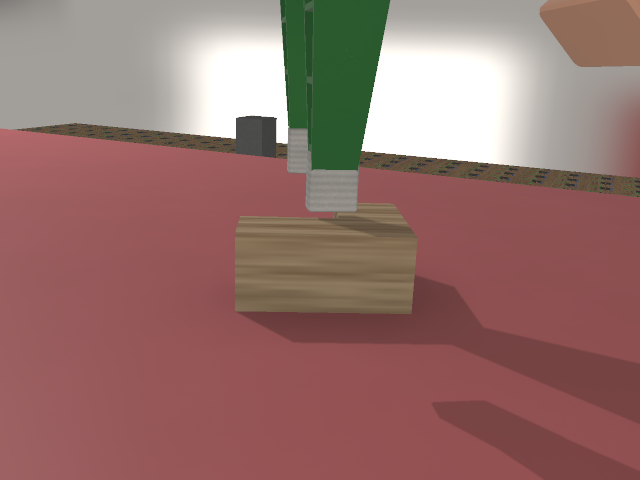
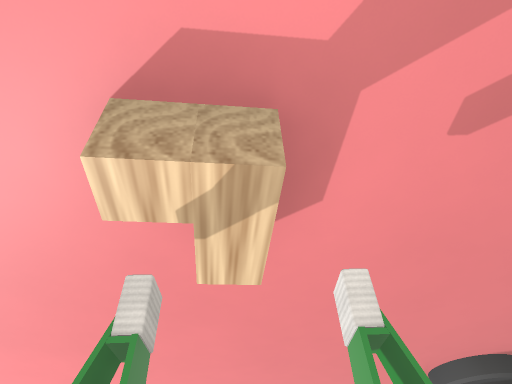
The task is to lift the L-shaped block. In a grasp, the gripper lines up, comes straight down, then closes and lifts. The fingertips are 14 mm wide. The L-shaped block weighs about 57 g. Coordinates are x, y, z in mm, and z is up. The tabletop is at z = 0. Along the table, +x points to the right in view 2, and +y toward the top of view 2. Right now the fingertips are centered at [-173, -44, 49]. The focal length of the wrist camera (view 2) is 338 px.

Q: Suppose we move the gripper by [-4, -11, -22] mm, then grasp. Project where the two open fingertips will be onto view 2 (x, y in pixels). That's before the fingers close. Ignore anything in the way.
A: [162, 252] and [311, 248]

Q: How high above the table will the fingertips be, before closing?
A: 27 mm

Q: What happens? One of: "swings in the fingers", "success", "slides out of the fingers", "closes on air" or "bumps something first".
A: success
